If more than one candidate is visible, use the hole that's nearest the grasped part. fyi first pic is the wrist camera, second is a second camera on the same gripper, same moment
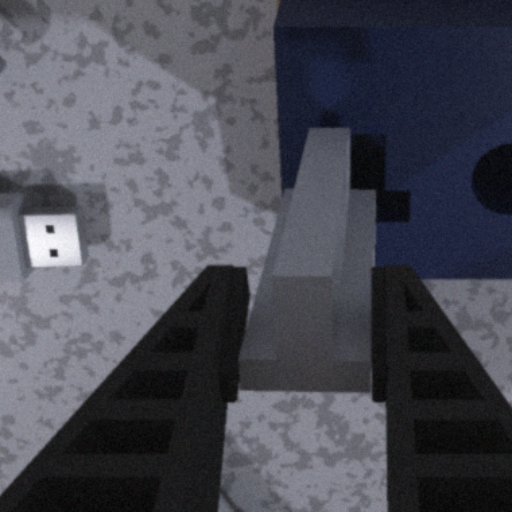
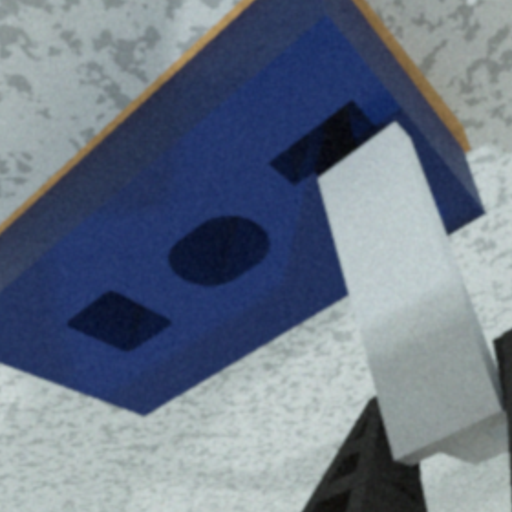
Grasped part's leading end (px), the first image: (330, 171)
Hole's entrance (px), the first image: (360, 179)
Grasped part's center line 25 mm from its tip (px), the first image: (319, 235)
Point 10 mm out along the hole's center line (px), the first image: (360, 208)
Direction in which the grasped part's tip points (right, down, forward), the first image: [0.02, -0.35, 0.93]
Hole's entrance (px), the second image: (342, 166)
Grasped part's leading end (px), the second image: (381, 176)
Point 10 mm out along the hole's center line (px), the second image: (349, 205)
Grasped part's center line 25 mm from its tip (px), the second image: (420, 291)
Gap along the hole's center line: 4 mm
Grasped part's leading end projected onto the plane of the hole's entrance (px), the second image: (378, 162)
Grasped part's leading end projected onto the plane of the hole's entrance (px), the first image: (330, 161)

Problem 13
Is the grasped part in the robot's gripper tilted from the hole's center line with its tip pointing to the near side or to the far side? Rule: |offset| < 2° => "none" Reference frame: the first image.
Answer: Far side

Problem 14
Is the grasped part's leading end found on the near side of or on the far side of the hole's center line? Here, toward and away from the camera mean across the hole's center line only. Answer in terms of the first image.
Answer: Near side

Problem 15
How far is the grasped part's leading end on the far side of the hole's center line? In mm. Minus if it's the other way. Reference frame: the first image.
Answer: -3

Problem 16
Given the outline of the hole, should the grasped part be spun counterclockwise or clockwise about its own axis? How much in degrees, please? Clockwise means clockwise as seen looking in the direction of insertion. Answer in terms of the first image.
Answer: 0°

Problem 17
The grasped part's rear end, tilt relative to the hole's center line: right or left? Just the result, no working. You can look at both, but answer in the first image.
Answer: Left

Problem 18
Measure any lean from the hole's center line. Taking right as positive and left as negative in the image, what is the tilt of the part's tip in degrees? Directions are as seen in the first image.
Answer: 2°

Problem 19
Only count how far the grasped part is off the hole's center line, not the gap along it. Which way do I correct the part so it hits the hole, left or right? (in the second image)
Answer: left

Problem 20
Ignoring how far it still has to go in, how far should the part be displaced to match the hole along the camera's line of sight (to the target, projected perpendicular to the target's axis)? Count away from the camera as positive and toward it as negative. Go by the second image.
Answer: -1 mm
